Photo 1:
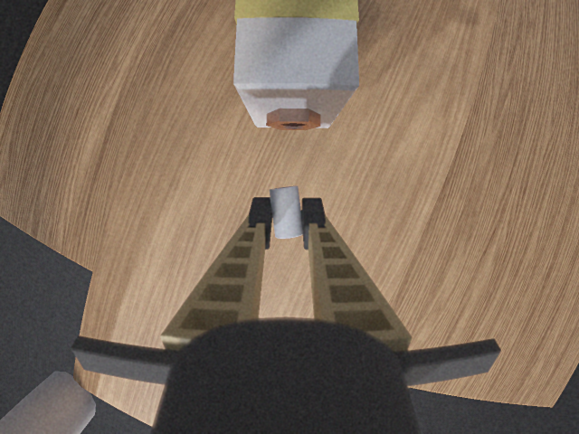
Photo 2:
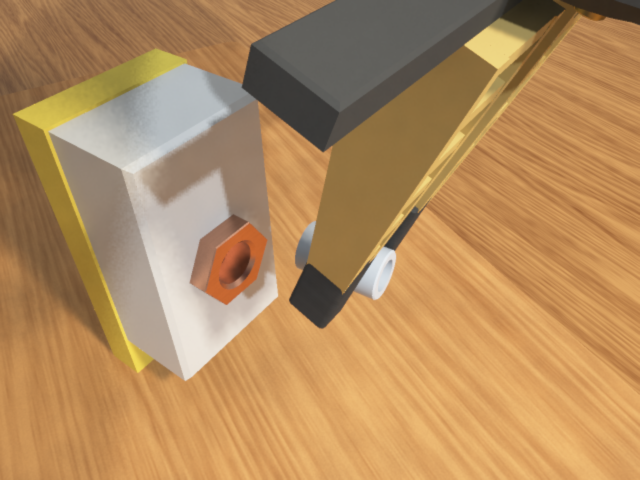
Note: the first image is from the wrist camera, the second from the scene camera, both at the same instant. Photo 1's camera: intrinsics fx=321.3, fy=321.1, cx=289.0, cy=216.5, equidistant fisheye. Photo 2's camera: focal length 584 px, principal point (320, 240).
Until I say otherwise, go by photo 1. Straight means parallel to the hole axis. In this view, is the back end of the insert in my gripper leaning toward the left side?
No
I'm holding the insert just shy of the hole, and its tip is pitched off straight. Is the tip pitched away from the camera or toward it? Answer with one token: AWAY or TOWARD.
TOWARD
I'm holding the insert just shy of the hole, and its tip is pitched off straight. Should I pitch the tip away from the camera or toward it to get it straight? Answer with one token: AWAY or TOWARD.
AWAY
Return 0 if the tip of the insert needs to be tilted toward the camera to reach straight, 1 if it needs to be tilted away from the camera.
1
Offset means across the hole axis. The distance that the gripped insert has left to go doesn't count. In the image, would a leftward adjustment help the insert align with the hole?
No
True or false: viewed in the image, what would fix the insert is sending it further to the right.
True
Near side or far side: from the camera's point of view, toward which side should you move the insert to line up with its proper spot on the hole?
Far side
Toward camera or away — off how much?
33 mm toward the camera.
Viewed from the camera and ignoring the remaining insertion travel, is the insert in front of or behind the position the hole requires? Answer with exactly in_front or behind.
in_front
